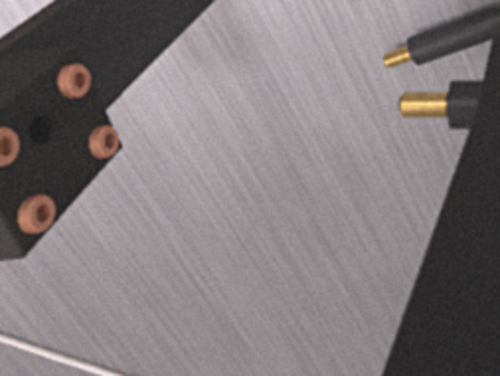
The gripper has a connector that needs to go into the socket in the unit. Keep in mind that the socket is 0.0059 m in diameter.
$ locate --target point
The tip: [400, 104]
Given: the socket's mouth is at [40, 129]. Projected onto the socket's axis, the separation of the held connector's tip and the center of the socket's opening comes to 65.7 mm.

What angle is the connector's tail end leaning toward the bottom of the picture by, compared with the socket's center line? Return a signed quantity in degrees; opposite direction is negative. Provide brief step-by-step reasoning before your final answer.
Tip at [400, 104]
10 mm back along its center line: [446, 104]
If it were straight, that would be at [446, 99]
The difference has a component of 5.4 px toward the bottom of the picture
At about 4.75 px/mm, that's 5.4 / 4.75 = 1.1 mm
Its tail end leans asin(1.1 / 10) = 6° that way, so its tip points toward the top of the picture
So: 6
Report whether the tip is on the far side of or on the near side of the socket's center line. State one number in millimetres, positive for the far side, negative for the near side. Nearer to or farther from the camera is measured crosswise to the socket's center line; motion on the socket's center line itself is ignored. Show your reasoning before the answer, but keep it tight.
Tip at [400, 104], socket at [40, 129]
Gap along the axis ≈ 65.7 mm
Pushed straight in, it lands at [110, 139]
Its miss has a component of 70.1 px to the far side
Scale that way ≈ 3.58 px/mm
Offset = 70.1 / 3.58 = 19.6 mm
So: 19.6
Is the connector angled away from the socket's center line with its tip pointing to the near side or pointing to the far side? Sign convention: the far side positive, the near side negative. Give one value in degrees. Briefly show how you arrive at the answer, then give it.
Tip at [400, 104]
10 mm back along its center line: [446, 104]
If it were straight, that would be at [446, 99]
The difference has a component of 0.5 px to the far side
At about 1.15 px/mm, that's 0.5 / 1.15 = 0.4 mm
Its tail end leans asin(0.4 / 10) = 2° that way, so its tip points to the near side
So: -2
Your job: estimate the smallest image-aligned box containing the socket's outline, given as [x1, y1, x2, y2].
[28, 114, 52, 145]
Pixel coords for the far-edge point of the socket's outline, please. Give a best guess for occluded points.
[52, 128]
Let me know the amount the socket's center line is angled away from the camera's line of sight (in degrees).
50
